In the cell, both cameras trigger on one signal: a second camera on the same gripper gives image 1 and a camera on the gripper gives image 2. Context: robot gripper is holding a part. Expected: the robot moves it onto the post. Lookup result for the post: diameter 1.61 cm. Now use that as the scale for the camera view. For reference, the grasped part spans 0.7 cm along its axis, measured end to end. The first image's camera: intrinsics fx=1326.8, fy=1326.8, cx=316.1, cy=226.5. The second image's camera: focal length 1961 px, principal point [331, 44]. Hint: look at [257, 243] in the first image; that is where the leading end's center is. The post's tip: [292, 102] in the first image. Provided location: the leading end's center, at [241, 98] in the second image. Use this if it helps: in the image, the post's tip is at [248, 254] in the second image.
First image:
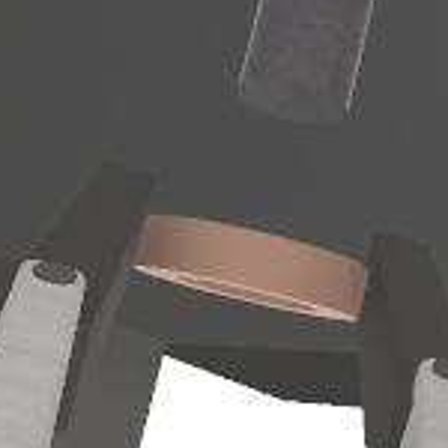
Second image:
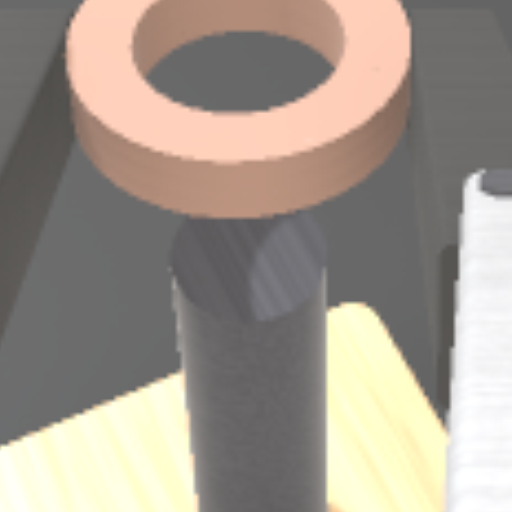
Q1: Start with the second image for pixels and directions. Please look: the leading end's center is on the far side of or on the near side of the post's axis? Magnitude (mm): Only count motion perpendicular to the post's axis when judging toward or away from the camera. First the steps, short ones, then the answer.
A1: The second image: leading end at [241, 98], post at [248, 254]
The first image: leading end at [257, 243], post at [292, 102]
Let g be the gap along the axis, d the offset away from the second image's camera, and s the offset to the right in the second image
s ≈ 0.1 mm
In the second image it looks 14.8 mm out along the axis: 0.57 g + 0.82 d = 14.8
In the first image it looks 20.5 mm out along the axis: 0.94 g + 0.35 d + 0.01 s = 20.5
Solving: g = 20.4 mm, d = 3.9 mm
Answer: 3.9 mm to the far side
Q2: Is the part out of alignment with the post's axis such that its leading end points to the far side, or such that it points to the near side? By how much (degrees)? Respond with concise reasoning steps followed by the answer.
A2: If it were straight, the part would be seen about 39° from end-on
It's seen about 48° from end-on
Its tail end leans 48 - 39 = 9° to the far side, so its leading end points to the near side
Answer: 9° to the near side
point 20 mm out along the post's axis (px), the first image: [260, 233]
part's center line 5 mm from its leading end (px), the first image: [249, 278]
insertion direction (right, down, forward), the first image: [0.22, -0.94, 0.27]
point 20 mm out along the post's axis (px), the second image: [242, 132]
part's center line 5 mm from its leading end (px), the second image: [239, 59]
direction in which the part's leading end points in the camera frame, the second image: [0.01, 0.76, 0.65]
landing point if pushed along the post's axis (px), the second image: [248, 225]
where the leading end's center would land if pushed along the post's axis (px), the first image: [290, 110]
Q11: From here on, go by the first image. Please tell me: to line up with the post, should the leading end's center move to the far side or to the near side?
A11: near side
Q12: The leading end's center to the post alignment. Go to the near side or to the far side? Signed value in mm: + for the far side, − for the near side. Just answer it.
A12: -3.7
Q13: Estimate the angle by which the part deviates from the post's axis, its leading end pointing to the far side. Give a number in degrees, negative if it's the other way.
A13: -9
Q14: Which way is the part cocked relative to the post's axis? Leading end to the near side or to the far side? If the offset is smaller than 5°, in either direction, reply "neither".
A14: near side
